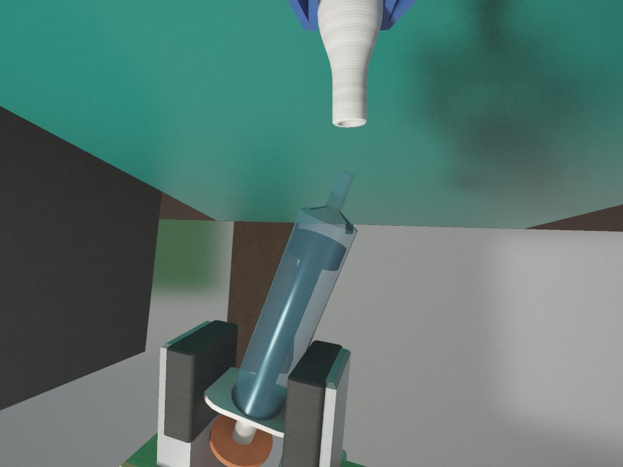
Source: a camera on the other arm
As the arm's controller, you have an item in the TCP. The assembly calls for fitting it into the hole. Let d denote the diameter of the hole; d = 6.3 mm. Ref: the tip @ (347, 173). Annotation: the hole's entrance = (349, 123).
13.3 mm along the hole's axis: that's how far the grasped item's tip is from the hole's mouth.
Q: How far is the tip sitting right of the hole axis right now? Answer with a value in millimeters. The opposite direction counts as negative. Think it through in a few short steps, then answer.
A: Tip at (347, 173), hole at (349, 123)
Gap along the axis ≈ 13.3 mm
Pushed straight in, it lands at (347, 122)
Its miss has a component of 1.6 px left
Scale that way ≈ 3.76 px/mm
Offset = 1.6 / 3.76 = 0.4 mm
Answer: -0.4

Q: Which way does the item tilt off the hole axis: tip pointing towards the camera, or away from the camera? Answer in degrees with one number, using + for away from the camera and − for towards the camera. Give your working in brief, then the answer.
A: If it were straight, the item would be seen about 86° from end-on
It's seen about 88° from end-on
Its rear end leans 88 - 86 = 2° away from the camera, so its tip points towards the camera
Answer: -2

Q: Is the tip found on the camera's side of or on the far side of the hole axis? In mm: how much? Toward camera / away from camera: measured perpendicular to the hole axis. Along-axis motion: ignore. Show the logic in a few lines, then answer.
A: Tip at (347, 173), hole at (349, 123)
Gap along the axis ≈ 13.3 mm
Pushed straight in, it lands at (347, 122)
Its miss has a component of 1.7 px towards the camera
Scale that way ≈ 0.88 px/mm
Offset = 1.7 / 0.88 = 1.9 mm
Answer: 1.9 mm to the camera's side

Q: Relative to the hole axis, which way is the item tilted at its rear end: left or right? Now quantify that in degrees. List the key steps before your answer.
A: Tip at (347, 173)
50 mm back along its center line: (284, 331)
If it were straight, that would be at (347, 349)
The difference has a component of 63.6 px left
At about 3.39 px/mm, that's 63.6 / 3.39 = 18.8 mm
Its rear end leans asin(18.8 / 50) = 22° that way, so its tip points right
Answer: 22 deg left
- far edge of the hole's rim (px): (349, 126)
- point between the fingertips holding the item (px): (259, 346)
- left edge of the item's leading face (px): (340, 170)
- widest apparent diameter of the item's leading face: 15 px
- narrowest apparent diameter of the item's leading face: 0 px
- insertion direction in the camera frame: [-0.01, -0.99, -0.11]
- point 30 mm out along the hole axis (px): (349, 233)
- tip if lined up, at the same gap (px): (349, 173)
